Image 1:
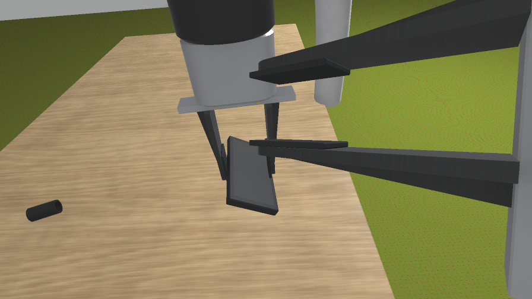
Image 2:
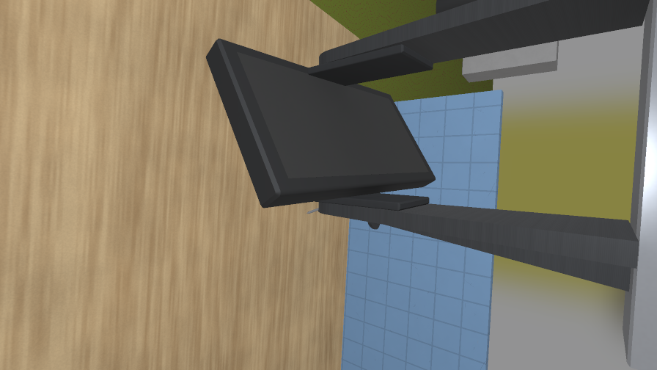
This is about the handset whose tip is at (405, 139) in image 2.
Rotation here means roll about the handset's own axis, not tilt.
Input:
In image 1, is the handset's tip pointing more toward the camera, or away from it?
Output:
toward
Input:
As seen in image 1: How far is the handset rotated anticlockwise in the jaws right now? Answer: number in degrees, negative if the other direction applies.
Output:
-31.0
